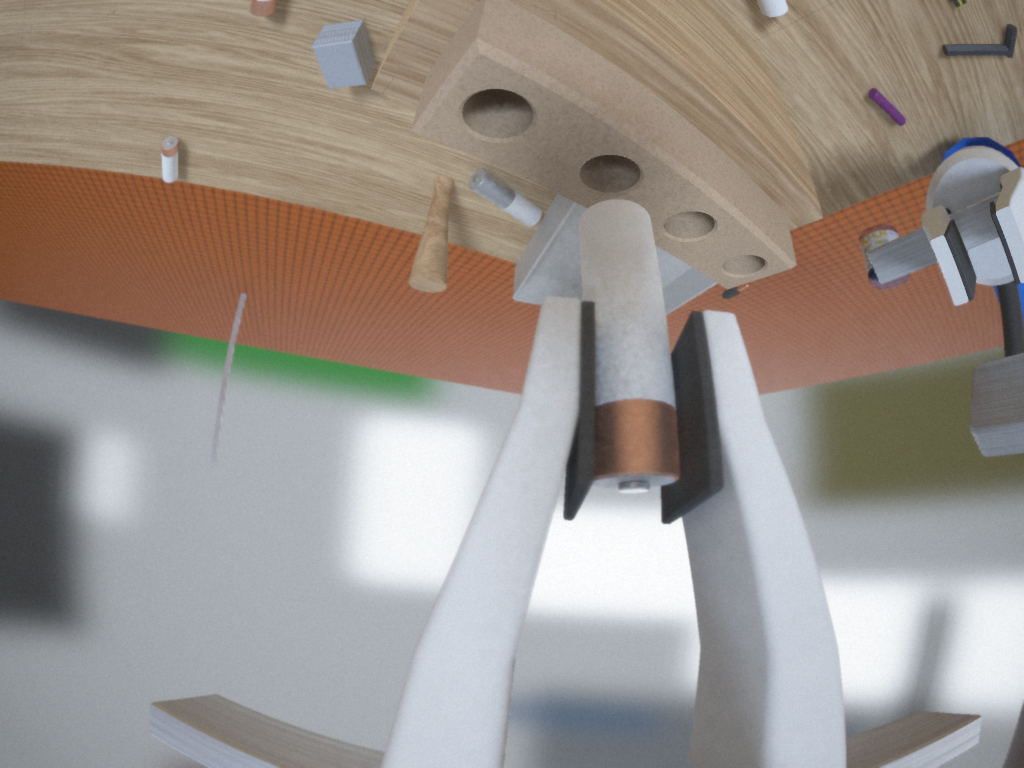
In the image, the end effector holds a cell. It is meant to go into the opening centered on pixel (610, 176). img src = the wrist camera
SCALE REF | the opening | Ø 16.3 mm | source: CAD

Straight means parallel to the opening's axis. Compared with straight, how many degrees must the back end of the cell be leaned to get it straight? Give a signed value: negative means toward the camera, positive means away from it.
+8°

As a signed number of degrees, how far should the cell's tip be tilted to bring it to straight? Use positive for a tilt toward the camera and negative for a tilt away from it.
+8°

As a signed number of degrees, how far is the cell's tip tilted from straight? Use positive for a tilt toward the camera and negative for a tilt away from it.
-8°

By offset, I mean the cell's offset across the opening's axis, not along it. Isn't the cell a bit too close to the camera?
Yes

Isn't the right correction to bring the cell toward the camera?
No

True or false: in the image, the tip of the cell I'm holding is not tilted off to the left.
False

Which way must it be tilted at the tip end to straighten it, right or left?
right
